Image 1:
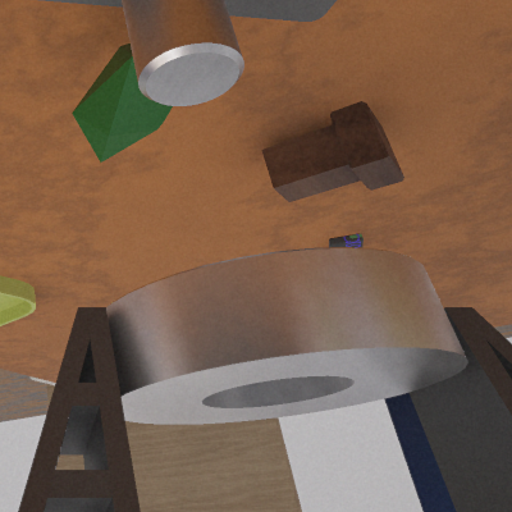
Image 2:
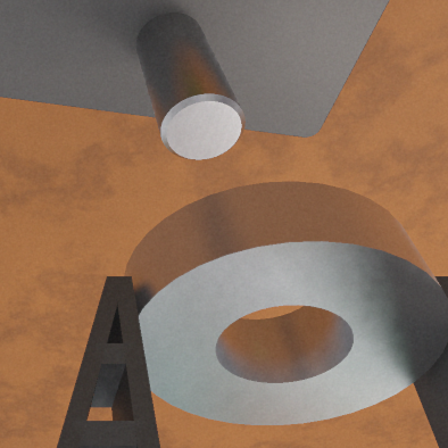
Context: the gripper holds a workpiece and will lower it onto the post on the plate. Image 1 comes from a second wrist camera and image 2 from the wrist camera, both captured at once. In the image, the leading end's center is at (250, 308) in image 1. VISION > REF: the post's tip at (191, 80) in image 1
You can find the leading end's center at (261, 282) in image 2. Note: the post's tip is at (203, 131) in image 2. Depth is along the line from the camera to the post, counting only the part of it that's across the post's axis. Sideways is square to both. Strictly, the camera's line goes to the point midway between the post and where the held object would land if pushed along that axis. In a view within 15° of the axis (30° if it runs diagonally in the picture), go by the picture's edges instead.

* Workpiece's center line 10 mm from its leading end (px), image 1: (269, 369)
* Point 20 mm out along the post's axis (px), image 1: (213, 163)
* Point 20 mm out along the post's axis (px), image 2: (223, 183)
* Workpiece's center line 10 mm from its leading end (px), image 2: (277, 328)
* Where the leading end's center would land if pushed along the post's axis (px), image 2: (203, 132)
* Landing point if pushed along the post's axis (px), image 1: (192, 80)
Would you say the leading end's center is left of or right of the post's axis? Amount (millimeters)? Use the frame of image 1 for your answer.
Right, 0.1 mm
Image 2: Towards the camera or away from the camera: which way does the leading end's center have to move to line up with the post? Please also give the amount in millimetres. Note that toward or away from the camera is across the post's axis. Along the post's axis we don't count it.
Towards, 0.2 mm
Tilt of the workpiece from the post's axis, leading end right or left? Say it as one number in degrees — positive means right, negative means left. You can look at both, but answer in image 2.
2.1
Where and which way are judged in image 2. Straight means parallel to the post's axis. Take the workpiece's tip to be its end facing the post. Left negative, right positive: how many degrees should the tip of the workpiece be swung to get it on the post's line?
-2.1°
